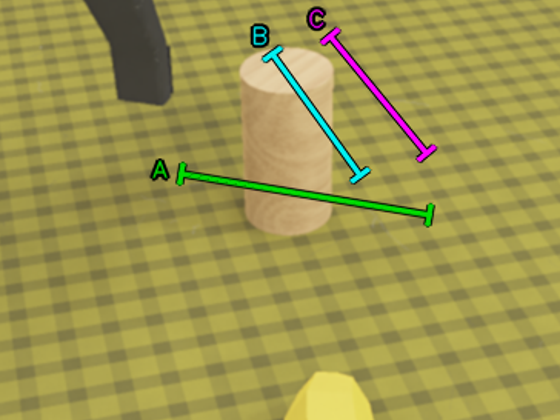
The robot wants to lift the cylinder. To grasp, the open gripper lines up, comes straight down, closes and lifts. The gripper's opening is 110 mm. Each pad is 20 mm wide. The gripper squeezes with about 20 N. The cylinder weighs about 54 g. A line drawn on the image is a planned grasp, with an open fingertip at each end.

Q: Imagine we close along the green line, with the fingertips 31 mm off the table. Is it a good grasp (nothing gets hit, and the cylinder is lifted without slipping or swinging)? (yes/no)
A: no
